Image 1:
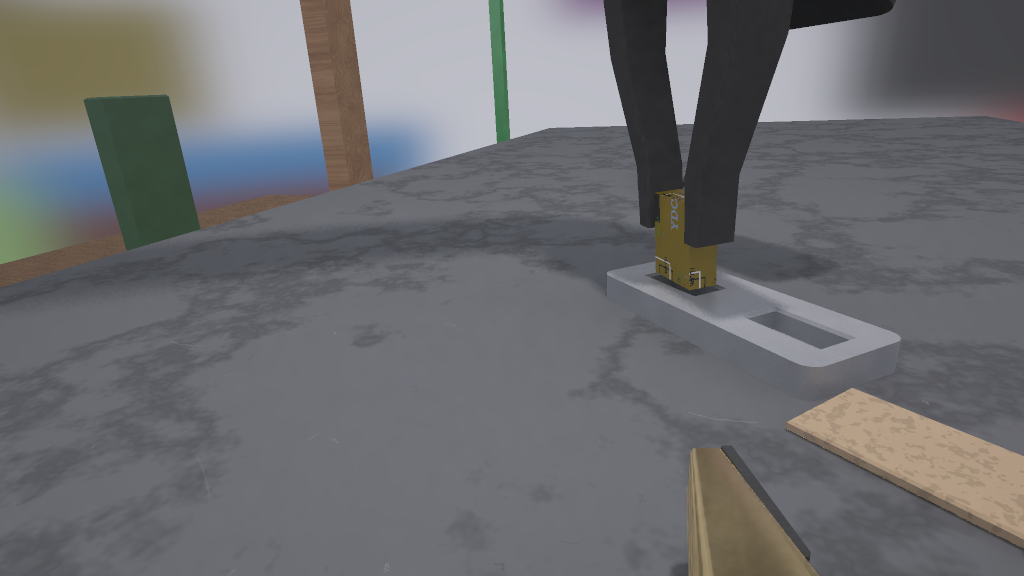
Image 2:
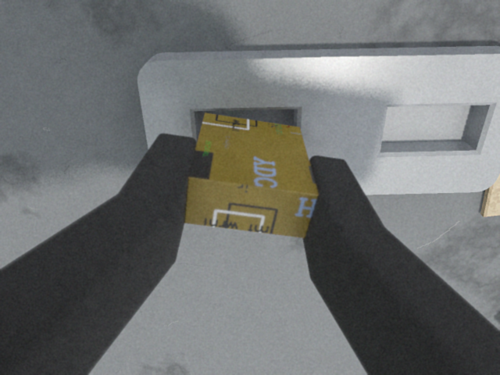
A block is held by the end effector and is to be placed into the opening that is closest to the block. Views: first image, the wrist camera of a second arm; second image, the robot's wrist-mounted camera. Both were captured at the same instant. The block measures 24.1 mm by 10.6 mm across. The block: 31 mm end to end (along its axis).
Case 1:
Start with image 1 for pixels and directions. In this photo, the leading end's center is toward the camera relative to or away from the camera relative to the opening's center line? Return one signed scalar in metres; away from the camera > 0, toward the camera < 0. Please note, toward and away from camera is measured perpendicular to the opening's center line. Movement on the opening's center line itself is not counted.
-0.0009

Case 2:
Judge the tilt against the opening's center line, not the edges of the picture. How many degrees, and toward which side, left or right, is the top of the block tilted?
3 degrees, left

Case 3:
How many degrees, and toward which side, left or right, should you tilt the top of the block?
3 degrees, right

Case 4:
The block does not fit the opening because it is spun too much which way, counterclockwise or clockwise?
clockwise
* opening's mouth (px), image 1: (683, 281)
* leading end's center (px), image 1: (684, 278)
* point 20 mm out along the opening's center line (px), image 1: (686, 229)
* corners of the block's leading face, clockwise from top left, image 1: (655, 272), (680, 267), (716, 285), (689, 290)
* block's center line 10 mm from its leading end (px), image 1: (684, 252)
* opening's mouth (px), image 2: (246, 135)
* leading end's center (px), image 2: (249, 138)
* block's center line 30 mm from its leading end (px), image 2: (249, 206)
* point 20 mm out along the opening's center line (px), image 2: (247, 171)
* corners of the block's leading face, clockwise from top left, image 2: (204, 112), (299, 126), (290, 163), (201, 150)
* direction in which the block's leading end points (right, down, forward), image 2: [0.00, -0.53, 0.85]
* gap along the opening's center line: 0.0014 m
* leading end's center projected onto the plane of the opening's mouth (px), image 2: (249, 136)
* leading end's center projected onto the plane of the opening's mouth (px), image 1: (684, 282)

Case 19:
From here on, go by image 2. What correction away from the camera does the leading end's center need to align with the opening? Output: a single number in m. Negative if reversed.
-0.0005
